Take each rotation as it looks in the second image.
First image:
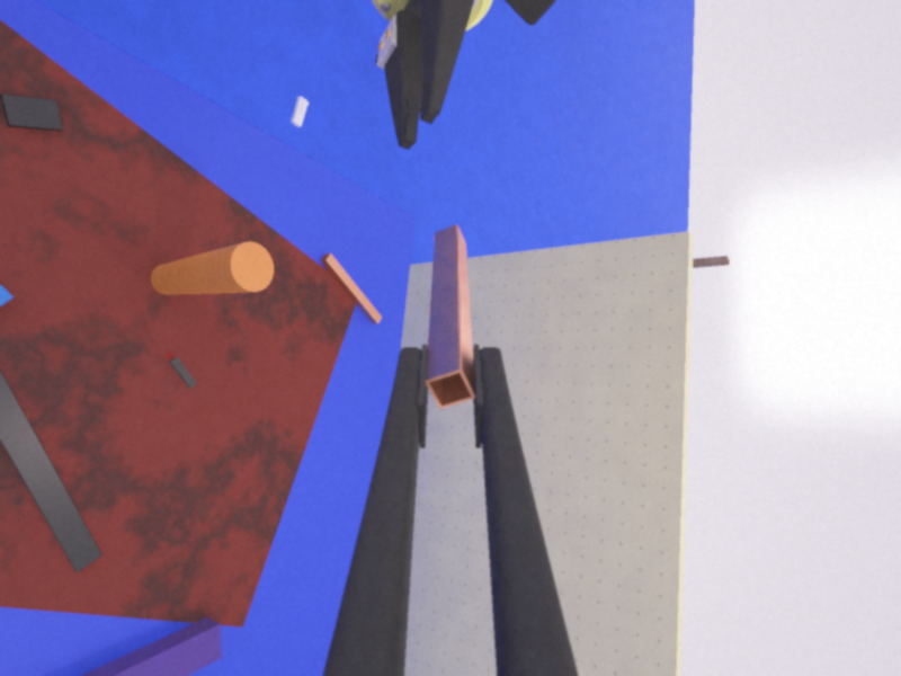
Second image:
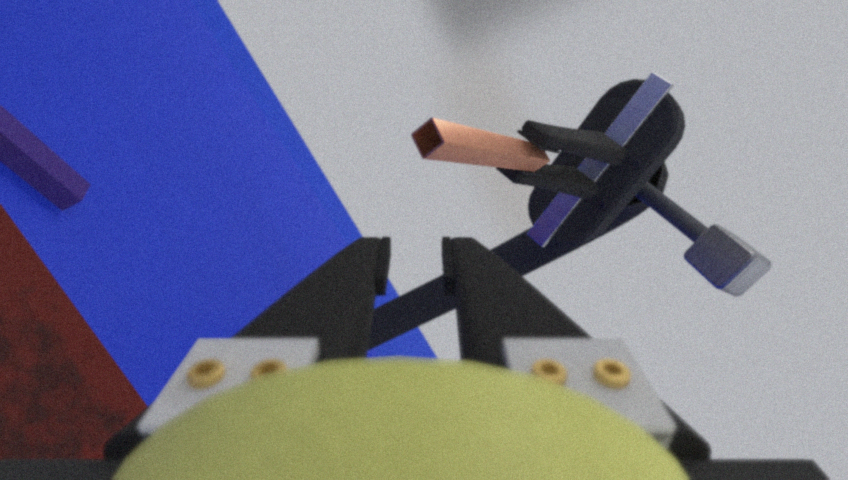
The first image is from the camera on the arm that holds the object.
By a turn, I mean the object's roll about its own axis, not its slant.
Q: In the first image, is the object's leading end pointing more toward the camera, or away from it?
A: Away
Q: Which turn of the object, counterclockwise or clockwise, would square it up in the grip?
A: Counterclockwise
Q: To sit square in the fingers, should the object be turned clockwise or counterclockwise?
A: Counterclockwise
